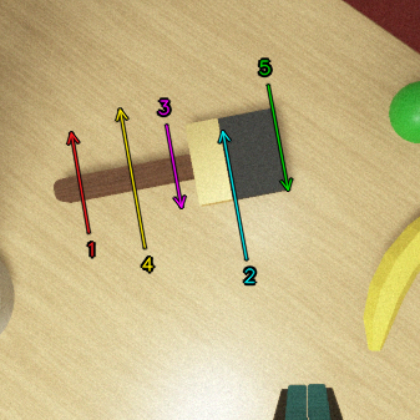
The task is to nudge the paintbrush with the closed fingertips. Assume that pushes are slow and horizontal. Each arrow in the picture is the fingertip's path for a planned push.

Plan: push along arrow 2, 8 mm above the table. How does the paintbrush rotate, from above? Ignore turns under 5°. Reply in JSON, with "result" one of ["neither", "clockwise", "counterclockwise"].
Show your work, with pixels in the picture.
The push goes from (246, 259) to (222, 131).
In the picture, it goes mostly up.
The center of mass is at (199, 165).
The push's line passes right of the center of mass.
Pushing up, right of the center of mass, turns it counterclockwise.
Answer: {"result": "counterclockwise"}
